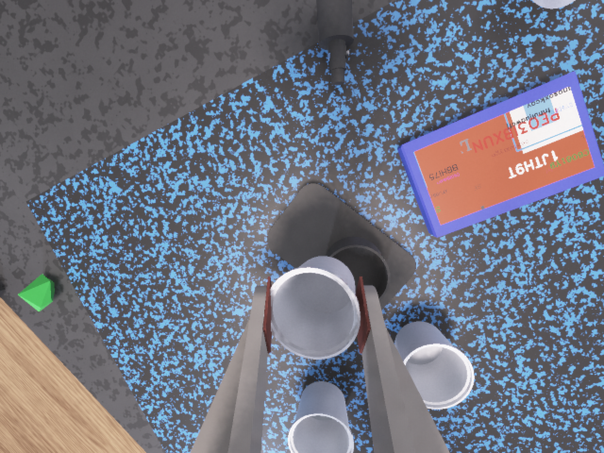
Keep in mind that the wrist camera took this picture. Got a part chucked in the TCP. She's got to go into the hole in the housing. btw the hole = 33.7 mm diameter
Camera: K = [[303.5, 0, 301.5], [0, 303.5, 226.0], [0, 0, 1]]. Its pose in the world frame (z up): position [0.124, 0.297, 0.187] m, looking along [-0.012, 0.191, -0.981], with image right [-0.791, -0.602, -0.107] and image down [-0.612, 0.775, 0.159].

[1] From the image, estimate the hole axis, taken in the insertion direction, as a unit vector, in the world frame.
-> [0.00, 0.00, -1.00]

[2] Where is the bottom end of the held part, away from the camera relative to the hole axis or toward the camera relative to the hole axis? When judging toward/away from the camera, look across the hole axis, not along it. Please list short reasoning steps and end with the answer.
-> Leading end at (324, 285), hole at (355, 277)
Gap along the axis ≈ 13.6 mm
Pushed straight in, it lands at (325, 276)
Its miss has a component of 2.2 px toward the camera
Scale that way ≈ 1.78 px/mm
Offset = 2.2 / 1.78 = 1.2 mm
So: toward

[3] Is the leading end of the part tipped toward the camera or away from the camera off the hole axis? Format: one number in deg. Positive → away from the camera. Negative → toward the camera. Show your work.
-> Leading end at (324, 285)
30 mm back along its center line: (312, 310)
If it were straight, that would be at (321, 311)
The difference has a component of 0.6 px toward the camera
At about 2.35 px/mm, that's 0.6 / 2.35 = 0.3 mm
Its tail end leans asin(0.3 / 30) = 1° that way, so its leading end points away from the camera
So: 1

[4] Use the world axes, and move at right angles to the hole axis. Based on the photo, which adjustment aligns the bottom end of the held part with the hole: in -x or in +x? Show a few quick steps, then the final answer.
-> Move right ≈ 16.2 mm, along [-0.75, -0.66, 0.00]
Move away from the camera ≈ 1.2 mm, along [-0.66, 0.75, 0.00]
x: 16.2 × -0.75 + 1.2 × -0.66 = -12.9 mm
So: -x

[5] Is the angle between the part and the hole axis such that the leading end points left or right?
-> right

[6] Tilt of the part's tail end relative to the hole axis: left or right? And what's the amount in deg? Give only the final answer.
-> left, 7°

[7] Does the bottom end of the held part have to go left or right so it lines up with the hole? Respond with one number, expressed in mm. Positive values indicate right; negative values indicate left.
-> 16.2

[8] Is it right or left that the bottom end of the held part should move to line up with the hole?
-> right

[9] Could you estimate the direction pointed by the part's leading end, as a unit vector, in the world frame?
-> [-0.10, -0.07, -0.99]
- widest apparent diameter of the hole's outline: 63 px
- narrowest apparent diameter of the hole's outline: 60 px
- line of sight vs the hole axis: 19°
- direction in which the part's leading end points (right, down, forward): [0.23, -0.15, 0.96]
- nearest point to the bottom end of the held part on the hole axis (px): (357, 286)
